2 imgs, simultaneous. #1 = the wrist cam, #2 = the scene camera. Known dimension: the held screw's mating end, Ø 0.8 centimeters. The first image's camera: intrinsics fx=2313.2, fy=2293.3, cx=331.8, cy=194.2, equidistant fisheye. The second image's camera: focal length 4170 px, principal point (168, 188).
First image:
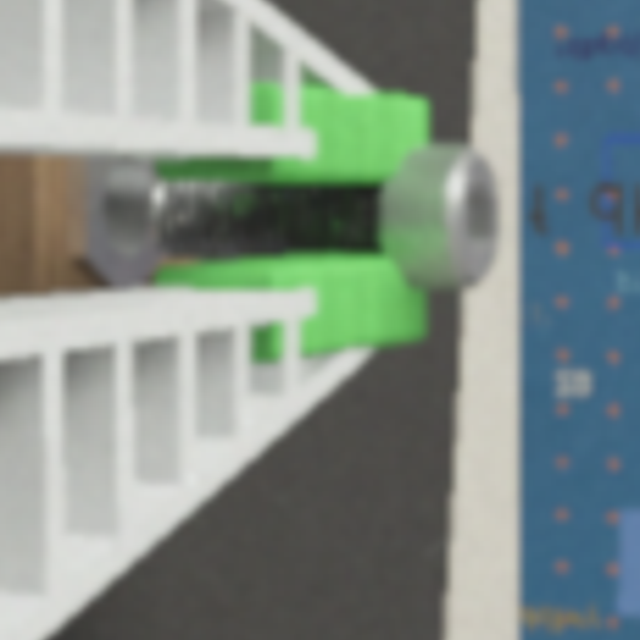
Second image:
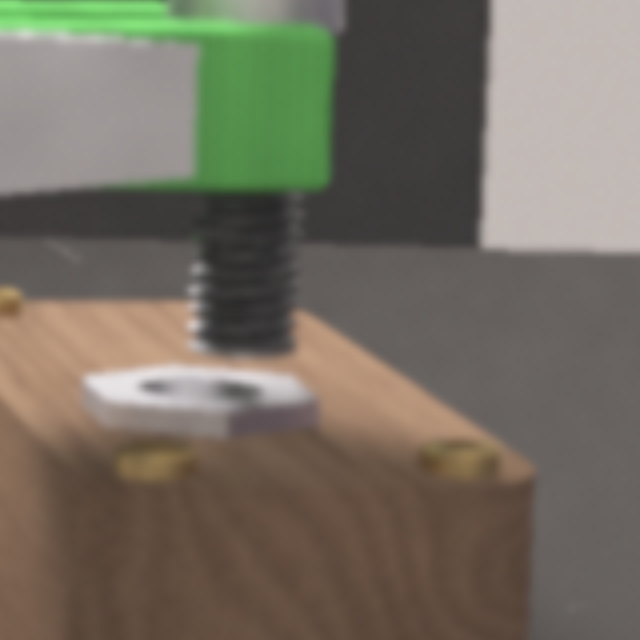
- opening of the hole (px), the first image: (128, 205)
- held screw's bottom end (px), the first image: (169, 217)
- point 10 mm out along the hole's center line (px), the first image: (228, 205)
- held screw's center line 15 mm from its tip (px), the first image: (322, 218)
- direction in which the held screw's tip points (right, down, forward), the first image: [-0.92, 0.00, 0.39]
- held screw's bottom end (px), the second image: (242, 351)
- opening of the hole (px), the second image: (200, 388)
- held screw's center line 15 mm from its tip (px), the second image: (250, 140)
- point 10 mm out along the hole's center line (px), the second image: (205, 248)
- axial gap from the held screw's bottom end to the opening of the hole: 0.003 m
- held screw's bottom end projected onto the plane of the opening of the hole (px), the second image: (241, 390)
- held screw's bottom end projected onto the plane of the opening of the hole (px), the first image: (142, 217)
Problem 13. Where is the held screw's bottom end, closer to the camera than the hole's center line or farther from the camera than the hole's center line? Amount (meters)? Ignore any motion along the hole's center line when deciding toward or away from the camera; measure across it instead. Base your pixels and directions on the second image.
0.000 m
